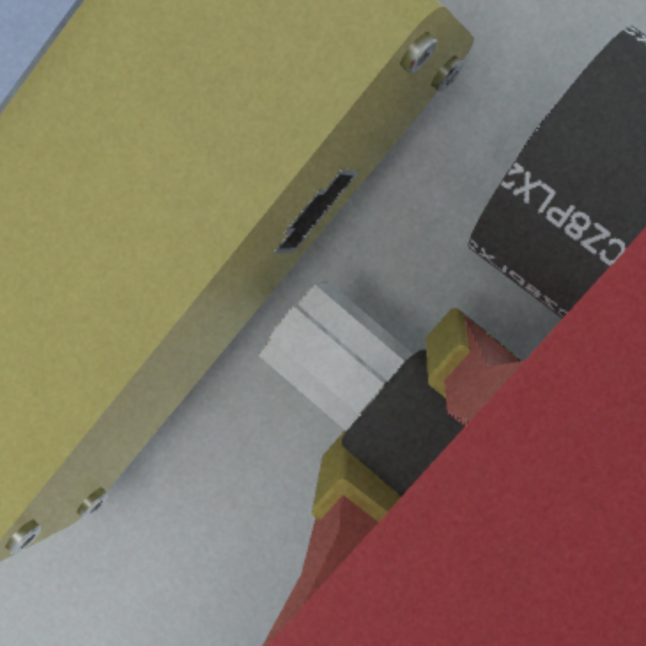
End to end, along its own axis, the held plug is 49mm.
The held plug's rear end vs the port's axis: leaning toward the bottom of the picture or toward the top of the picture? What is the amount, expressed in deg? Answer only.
Up, 1.7°

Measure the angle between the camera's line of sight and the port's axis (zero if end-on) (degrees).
77.7°

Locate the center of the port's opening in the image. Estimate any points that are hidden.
[316, 211]

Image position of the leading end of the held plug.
[292, 316]

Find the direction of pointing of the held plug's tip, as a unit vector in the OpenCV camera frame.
[-0.76, -0.65, 0.05]

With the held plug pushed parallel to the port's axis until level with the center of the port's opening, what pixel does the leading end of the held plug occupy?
[257, 284]

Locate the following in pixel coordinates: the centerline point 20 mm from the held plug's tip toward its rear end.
[412, 419]

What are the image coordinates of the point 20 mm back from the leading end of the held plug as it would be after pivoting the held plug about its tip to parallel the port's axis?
[408, 422]

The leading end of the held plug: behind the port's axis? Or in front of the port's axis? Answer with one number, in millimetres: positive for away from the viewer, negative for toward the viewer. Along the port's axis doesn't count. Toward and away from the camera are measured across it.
2.9

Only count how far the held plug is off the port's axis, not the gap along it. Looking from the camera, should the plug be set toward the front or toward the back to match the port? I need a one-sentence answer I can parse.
It should be set toward the front.
